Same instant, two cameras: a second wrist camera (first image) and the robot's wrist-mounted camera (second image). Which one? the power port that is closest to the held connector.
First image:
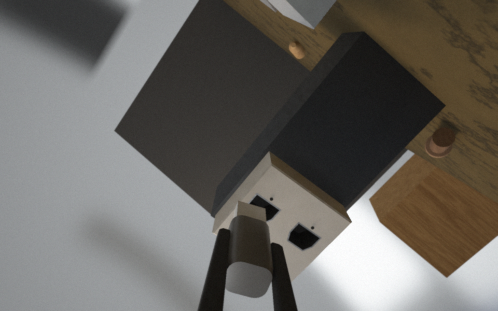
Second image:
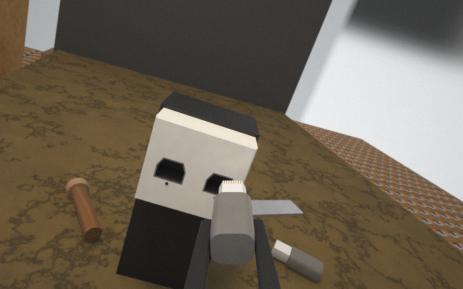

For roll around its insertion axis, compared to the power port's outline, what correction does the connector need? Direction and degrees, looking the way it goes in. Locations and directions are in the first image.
Clockwise 19°
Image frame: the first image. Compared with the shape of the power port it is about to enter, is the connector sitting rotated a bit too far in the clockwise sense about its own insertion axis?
No
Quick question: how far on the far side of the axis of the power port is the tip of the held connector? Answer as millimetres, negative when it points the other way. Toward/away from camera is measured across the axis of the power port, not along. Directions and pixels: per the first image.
-2
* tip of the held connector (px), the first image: [248, 213]
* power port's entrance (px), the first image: [261, 210]
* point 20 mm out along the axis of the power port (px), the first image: [262, 229]
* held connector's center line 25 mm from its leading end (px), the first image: [247, 240]
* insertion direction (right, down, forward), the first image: [0.00, -0.33, 0.94]
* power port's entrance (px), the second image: [219, 185]
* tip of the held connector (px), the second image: [232, 189]
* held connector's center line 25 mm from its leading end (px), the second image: [232, 213]
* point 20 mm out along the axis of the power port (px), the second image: [218, 202]
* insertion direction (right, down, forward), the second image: [0.00, -0.33, 0.94]
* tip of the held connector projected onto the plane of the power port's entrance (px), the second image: [232, 184]
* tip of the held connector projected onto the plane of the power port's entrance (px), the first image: [248, 207]
